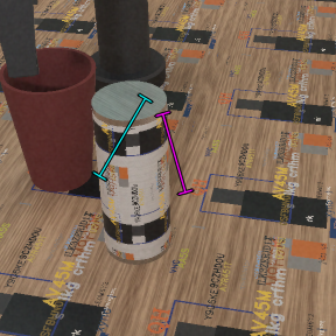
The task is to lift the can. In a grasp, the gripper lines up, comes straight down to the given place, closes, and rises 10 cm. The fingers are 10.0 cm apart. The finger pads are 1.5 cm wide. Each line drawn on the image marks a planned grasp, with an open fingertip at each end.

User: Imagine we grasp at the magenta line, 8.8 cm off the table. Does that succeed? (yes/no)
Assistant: no
